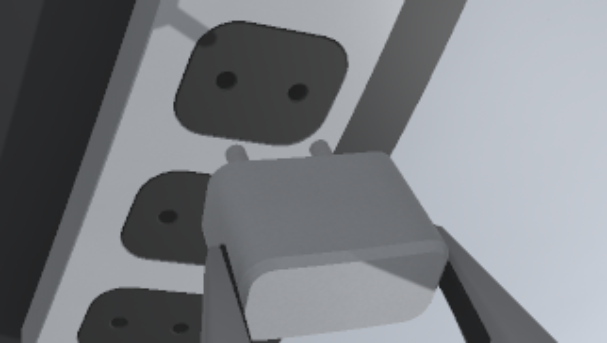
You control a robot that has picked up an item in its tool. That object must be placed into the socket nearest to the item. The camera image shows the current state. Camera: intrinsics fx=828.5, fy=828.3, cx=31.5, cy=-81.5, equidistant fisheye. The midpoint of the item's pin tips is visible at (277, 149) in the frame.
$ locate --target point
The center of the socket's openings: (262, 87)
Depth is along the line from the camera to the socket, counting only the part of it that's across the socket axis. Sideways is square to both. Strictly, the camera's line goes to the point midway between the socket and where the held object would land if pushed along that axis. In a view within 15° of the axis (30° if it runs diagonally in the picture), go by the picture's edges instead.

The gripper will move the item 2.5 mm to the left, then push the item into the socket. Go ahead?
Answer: No. That move goes the wrong way. Swing the item's tail end 3° further from the camera, pivoting on its leading end. Roll it 13° clockwise, as seen from its tail end. Move the item 2.5 mm to the right. Then push it straight in.
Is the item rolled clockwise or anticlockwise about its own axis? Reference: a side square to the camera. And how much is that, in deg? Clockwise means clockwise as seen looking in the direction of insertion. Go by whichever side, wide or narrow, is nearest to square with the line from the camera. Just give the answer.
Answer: Clockwise, 29°
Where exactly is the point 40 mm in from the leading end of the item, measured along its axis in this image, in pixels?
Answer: (334, 274)
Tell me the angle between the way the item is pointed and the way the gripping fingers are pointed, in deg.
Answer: 3°
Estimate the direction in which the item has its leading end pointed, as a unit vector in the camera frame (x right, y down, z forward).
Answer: [-0.02, -0.33, 0.95]
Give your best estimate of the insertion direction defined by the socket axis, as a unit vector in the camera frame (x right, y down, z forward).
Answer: [-0.01, -0.38, 0.93]
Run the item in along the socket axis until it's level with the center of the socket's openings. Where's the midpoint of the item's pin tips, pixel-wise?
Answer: (252, 92)
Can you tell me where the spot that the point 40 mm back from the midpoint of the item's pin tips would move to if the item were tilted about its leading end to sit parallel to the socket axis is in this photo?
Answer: (331, 283)
